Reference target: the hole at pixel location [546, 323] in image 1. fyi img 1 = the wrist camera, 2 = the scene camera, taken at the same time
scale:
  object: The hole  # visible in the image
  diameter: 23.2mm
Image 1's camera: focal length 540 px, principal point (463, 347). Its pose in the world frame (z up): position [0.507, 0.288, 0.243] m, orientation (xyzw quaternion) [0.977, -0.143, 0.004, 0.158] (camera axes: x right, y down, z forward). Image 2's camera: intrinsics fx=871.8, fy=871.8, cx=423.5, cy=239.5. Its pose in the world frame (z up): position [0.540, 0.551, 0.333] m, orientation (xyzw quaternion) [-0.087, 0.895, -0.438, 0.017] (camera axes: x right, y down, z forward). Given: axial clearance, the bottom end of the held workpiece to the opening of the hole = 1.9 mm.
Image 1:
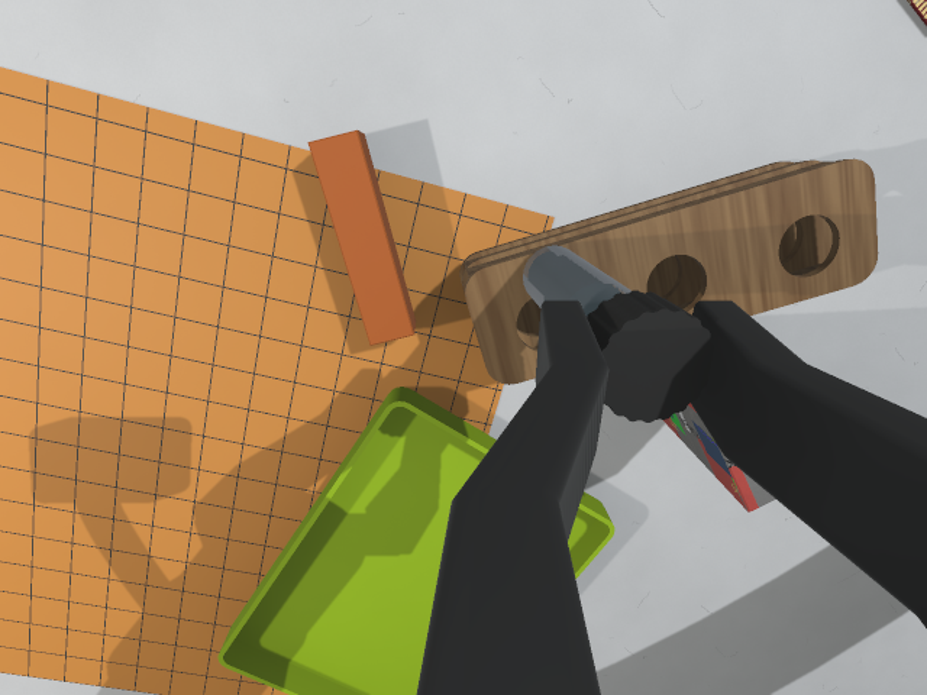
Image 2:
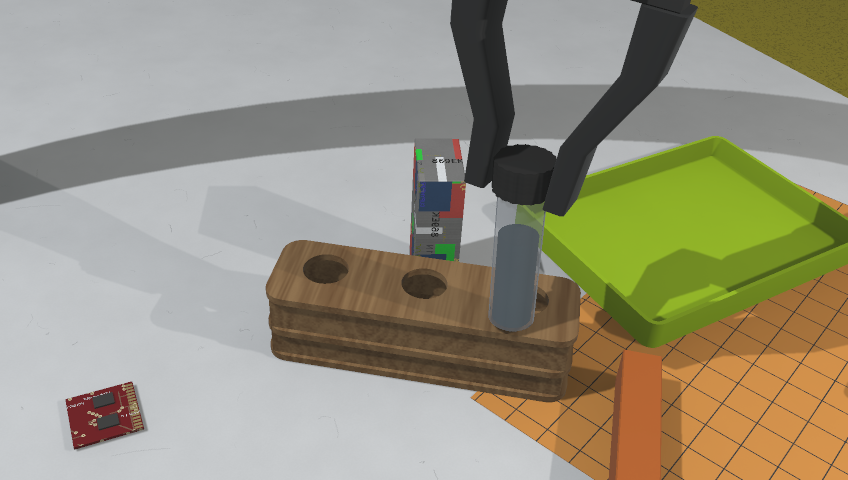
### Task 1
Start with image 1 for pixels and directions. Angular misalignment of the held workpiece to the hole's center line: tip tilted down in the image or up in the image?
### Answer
up
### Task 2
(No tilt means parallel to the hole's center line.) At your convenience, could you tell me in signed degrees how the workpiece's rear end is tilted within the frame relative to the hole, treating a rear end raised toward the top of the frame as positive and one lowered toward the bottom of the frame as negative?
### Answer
-3.4°
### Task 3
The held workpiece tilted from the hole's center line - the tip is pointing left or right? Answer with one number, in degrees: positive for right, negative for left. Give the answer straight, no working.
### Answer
-3.5
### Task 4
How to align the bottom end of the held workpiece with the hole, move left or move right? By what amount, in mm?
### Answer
0 mm
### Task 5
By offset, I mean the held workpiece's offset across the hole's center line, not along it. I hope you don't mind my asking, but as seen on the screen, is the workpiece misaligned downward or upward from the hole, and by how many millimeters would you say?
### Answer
Upward, 19 mm
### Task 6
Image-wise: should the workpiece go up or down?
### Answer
Down
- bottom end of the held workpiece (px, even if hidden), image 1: (551, 274)
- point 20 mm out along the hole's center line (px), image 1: (558, 338)
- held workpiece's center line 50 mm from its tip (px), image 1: (598, 317)
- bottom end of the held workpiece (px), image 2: (511, 318)
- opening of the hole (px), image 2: (525, 298)
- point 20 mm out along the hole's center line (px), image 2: (530, 267)
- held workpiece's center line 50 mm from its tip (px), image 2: (519, 230)
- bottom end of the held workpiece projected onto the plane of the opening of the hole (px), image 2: (510, 321)
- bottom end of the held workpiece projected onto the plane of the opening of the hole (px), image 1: (550, 273)
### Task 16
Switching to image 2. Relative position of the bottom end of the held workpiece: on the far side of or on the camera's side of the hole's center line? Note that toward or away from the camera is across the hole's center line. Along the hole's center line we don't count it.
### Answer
camera's side
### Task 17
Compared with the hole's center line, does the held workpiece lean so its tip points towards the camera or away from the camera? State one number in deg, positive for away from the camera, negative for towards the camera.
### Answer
-4.3
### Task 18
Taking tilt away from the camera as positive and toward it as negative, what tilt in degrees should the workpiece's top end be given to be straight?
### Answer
-4.3°
